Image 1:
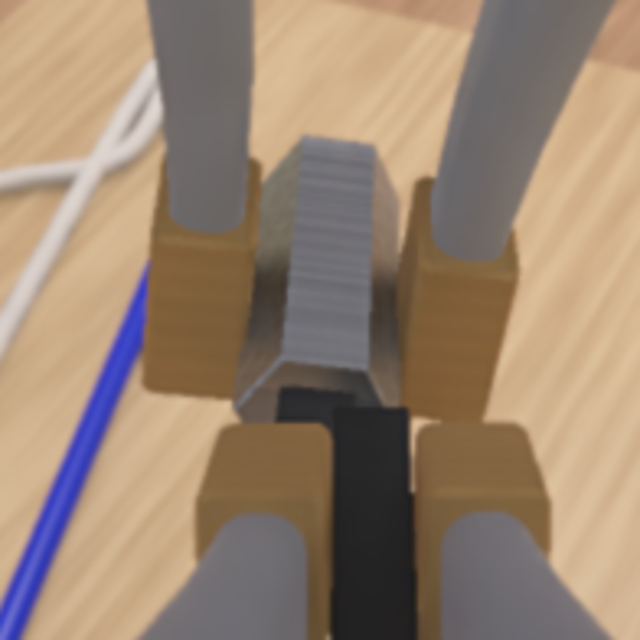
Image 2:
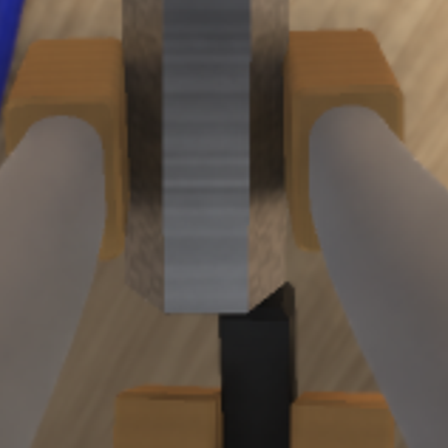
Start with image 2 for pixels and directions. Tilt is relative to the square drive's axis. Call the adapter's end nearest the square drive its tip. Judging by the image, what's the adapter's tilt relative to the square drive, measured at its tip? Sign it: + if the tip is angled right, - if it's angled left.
-2°
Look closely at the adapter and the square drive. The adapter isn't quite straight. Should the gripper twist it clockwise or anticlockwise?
clockwise
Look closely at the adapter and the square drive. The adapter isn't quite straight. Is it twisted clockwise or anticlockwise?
anticlockwise
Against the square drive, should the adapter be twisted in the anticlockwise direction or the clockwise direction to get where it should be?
clockwise
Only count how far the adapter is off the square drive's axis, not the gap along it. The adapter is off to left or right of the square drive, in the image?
Left
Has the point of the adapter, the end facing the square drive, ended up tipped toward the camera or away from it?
Toward the camera
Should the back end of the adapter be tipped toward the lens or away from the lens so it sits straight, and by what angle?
Toward the lens, 5°
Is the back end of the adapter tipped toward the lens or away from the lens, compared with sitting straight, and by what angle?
Away from the lens, 5°
